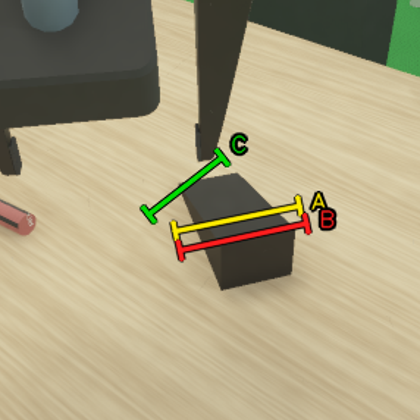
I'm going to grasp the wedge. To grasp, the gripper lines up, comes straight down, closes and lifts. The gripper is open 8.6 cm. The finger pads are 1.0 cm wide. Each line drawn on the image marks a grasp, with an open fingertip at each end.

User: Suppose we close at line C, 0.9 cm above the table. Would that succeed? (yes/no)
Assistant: no
